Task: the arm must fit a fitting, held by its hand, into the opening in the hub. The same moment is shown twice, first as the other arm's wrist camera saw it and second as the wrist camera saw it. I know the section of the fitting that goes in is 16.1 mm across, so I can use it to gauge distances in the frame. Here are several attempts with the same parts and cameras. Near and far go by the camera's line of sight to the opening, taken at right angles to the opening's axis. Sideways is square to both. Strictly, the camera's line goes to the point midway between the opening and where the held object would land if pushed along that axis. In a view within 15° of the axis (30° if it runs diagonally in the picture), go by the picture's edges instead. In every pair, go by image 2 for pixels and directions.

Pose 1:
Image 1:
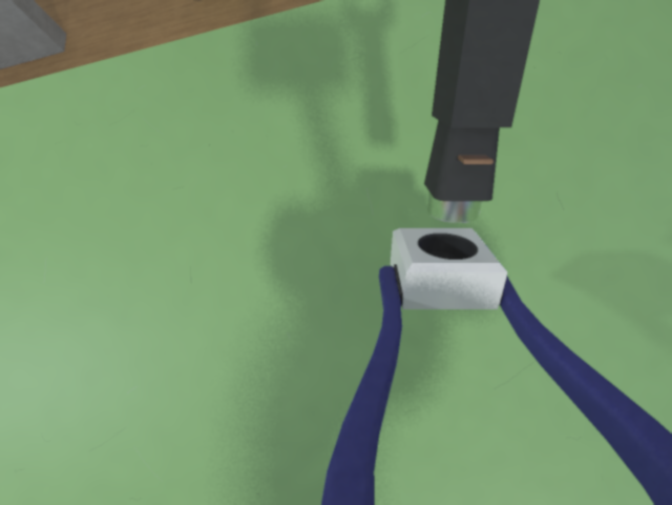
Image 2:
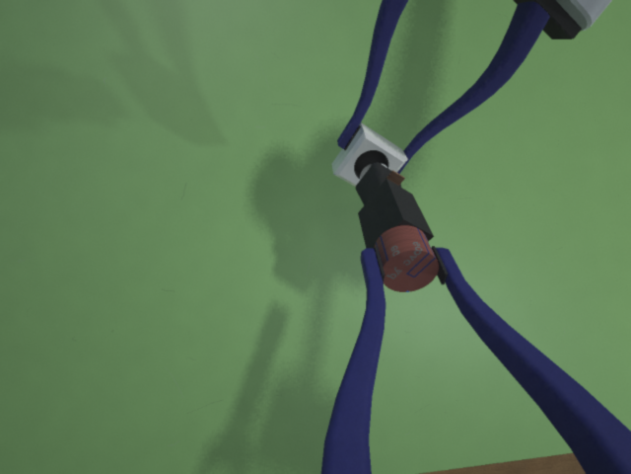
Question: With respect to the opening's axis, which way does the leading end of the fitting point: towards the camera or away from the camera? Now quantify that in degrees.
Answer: 0.0°
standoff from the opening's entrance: 11.4 mm

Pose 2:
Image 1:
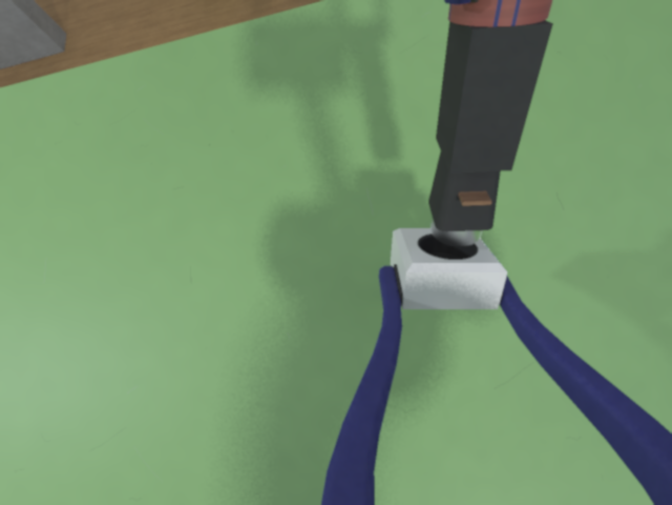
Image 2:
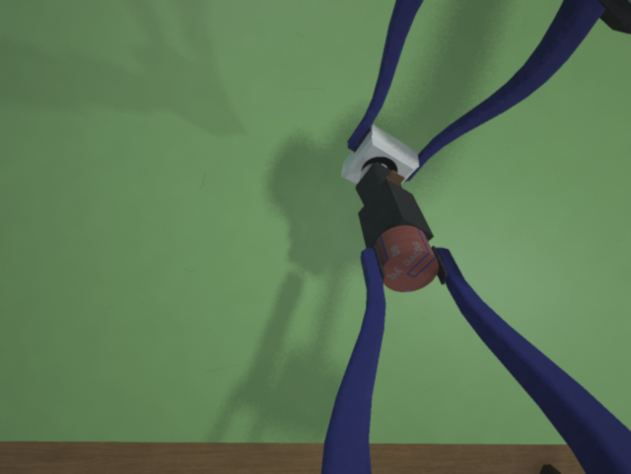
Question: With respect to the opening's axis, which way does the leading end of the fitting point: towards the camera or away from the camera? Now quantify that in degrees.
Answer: away, 8.2°
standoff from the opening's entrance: 4.6 mm

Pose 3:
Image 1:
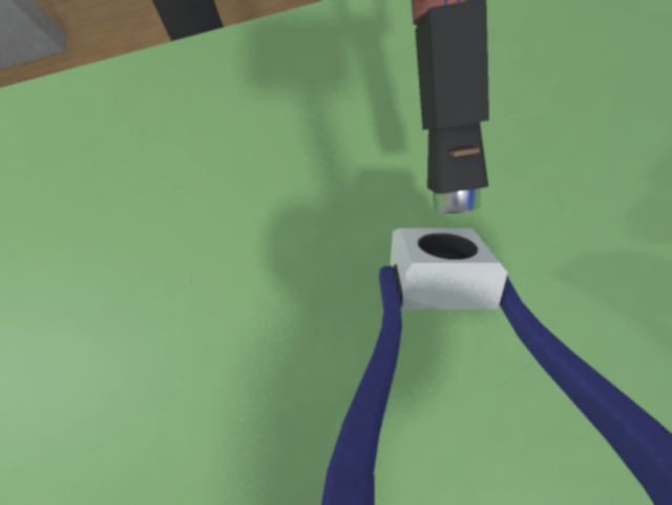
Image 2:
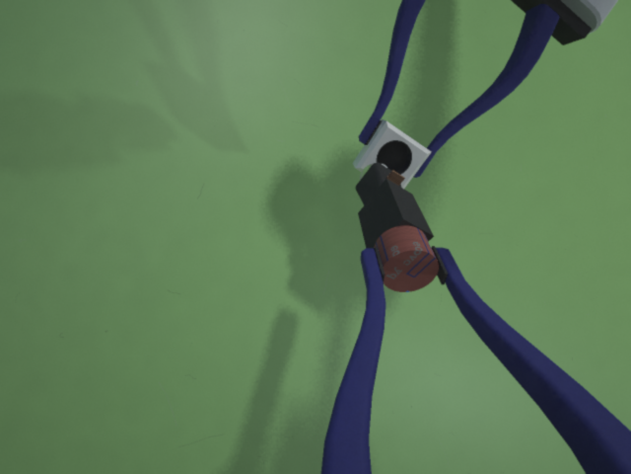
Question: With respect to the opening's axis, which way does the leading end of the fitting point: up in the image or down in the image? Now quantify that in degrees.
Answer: up, 13.9°
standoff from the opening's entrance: 8.2 mm
